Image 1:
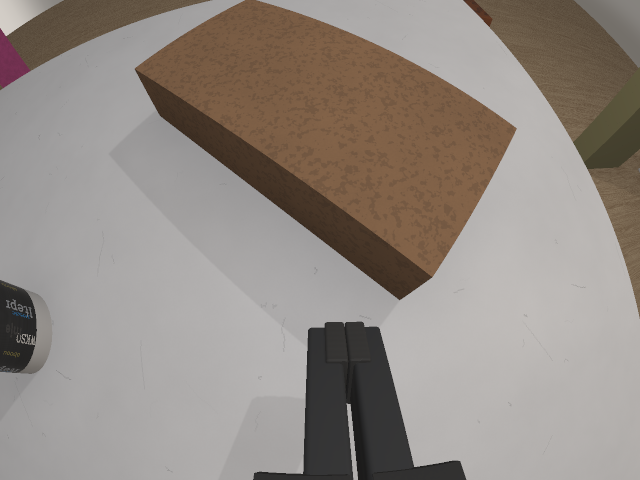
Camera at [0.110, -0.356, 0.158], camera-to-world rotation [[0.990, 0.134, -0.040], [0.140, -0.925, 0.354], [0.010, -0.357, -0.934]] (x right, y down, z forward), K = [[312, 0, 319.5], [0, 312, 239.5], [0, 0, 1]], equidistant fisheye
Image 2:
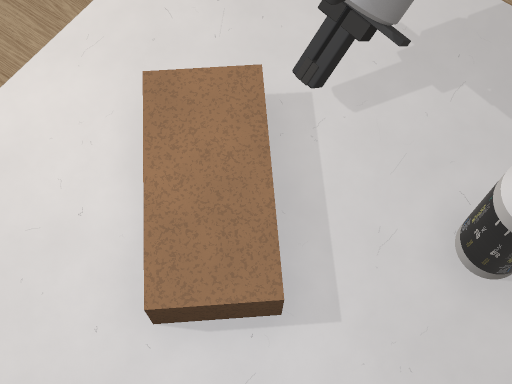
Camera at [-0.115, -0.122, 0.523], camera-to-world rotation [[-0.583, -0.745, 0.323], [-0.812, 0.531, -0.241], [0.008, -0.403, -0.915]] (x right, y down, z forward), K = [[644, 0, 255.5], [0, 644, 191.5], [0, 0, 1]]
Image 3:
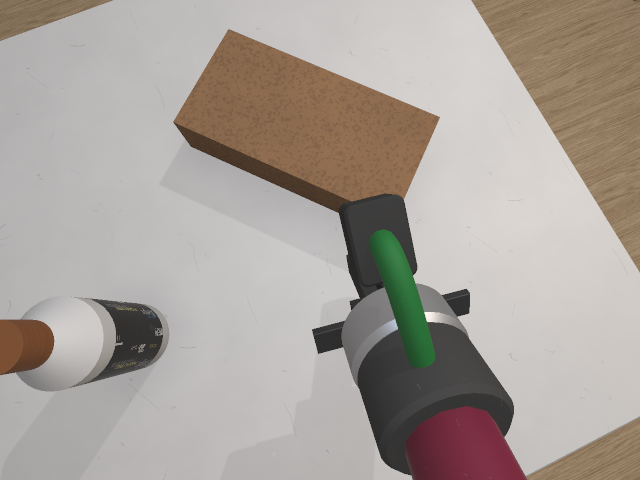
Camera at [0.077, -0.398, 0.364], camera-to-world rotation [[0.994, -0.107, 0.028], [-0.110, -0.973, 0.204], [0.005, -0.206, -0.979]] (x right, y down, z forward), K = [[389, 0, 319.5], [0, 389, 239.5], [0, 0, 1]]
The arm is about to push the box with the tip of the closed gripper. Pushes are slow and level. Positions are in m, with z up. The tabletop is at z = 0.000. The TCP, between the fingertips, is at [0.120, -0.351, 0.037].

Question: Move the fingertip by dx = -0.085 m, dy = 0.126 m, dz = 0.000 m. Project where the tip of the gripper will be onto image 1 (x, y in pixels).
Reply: [221, 90]

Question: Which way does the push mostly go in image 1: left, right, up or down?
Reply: up

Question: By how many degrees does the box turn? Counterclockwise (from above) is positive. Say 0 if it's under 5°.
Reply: -10
